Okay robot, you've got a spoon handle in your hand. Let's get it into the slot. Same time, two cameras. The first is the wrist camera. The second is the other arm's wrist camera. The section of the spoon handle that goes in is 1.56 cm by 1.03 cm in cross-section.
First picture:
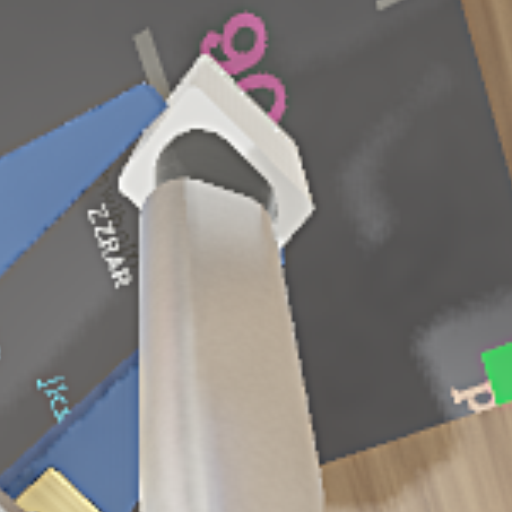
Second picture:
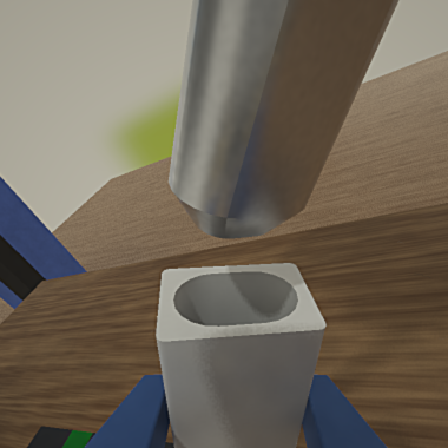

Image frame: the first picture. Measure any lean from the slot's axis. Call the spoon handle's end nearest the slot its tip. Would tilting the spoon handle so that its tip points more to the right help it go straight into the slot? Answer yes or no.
yes
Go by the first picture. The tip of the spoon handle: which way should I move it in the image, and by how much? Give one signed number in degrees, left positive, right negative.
-4°
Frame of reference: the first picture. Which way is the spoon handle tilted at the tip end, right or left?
Left
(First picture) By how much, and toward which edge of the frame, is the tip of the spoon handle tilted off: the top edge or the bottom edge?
15° toward the top edge
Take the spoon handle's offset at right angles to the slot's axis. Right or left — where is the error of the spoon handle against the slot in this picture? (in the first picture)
Left
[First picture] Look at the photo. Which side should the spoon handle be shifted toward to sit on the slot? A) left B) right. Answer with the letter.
B
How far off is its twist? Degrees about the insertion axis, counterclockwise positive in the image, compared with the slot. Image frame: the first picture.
+22
